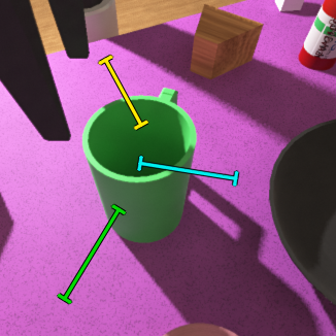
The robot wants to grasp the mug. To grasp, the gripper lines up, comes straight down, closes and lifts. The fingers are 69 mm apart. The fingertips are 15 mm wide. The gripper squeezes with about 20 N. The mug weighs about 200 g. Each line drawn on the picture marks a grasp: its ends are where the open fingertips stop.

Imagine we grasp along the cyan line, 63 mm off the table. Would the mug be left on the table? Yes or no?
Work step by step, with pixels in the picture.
Open fingertips: [140, 163] and [235, 178]
Way in: clear.
The fingers overlap it by 30 mm from their tips.
Width at the pads: 4 mm
Once gripped, the pads press on it about 5° from head-on.
Weight: about 200 g
Center of mass: [145, 176], 33 mm horizontally from the middle of where it's gripped
The pads can hold that.
Answer: No
